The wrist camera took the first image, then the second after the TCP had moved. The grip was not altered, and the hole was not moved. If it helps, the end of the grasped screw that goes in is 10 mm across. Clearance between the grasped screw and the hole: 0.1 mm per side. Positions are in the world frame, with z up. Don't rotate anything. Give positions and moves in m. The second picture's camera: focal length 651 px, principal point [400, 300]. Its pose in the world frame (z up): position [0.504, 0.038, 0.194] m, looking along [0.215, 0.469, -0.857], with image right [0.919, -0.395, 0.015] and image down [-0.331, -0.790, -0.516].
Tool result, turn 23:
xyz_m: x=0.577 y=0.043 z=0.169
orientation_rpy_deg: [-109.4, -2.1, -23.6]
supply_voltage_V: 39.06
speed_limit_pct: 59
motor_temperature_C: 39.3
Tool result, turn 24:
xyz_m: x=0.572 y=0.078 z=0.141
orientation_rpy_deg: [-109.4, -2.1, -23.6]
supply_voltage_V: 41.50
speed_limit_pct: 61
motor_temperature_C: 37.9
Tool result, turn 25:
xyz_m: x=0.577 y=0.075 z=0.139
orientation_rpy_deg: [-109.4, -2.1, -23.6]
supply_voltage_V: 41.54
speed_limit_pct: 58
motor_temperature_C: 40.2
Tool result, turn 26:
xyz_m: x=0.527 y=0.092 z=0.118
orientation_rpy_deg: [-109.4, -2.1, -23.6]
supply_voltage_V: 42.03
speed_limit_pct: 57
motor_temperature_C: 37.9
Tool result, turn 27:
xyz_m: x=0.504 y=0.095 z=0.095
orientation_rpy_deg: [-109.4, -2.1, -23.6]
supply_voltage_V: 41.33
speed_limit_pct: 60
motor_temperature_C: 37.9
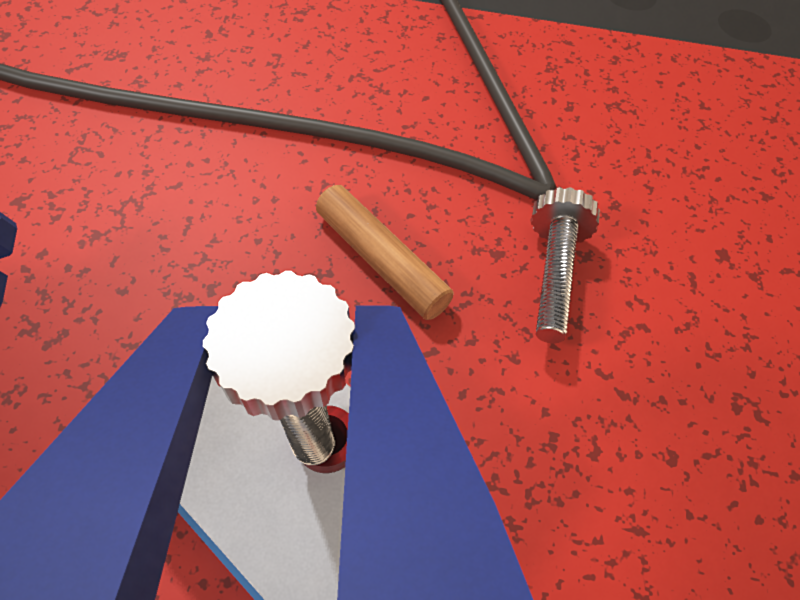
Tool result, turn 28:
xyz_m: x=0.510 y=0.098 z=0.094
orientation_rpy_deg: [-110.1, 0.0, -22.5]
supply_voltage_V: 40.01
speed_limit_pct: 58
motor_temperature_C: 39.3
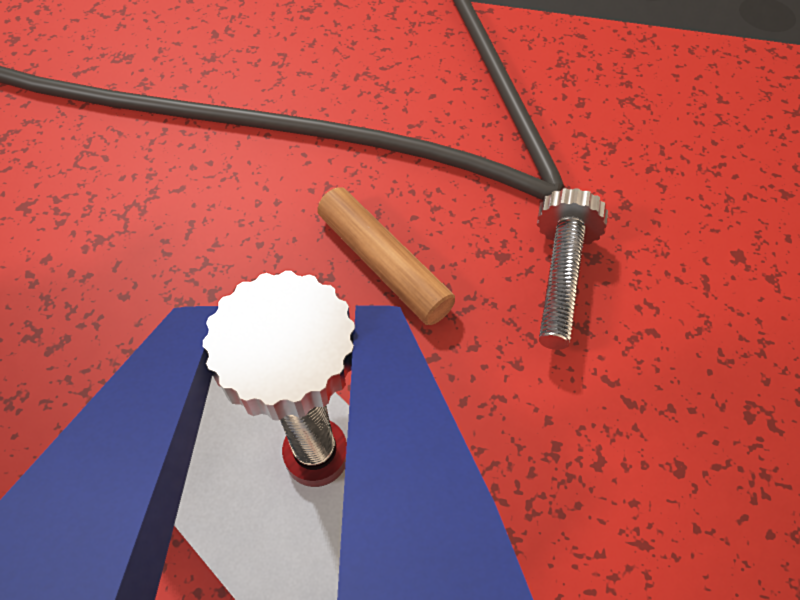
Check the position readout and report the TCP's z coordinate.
0.094
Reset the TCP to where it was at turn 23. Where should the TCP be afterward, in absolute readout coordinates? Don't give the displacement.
x=0.577 y=0.043 z=0.169
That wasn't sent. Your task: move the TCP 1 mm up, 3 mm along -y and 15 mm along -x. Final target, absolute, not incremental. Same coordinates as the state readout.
x=0.495 y=0.095 z=0.095
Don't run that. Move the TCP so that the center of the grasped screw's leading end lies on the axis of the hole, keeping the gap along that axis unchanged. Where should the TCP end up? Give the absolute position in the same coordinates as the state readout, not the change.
x=0.510 y=0.098 z=0.094
